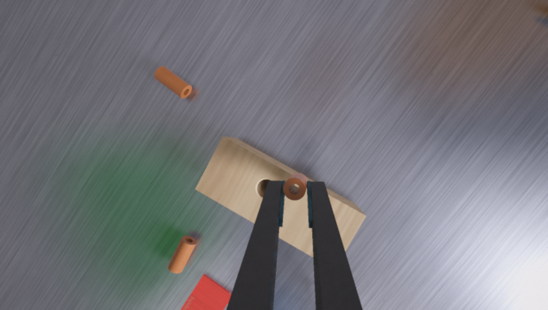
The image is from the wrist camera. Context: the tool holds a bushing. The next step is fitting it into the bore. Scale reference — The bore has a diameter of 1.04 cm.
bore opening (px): [266, 188]
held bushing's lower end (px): [298, 182]
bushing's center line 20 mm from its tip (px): [294, 188]
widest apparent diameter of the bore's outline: 19 px
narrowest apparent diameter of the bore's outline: 19 px
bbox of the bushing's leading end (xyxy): [288, 172, 307, 191]
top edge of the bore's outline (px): [266, 179]
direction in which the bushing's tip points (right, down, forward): [0.16, -0.03, 0.99]
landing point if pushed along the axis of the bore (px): [298, 181]
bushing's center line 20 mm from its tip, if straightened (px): [297, 188]

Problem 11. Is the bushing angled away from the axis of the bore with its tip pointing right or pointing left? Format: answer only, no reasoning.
right

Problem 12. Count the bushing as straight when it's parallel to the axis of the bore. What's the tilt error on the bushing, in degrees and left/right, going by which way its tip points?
3.4° right

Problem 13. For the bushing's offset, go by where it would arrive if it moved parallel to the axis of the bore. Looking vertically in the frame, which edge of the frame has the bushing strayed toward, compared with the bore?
The top edge

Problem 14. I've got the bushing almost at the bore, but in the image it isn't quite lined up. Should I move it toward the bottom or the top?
bottom

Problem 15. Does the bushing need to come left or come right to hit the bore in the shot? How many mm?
Left, 17.3 mm
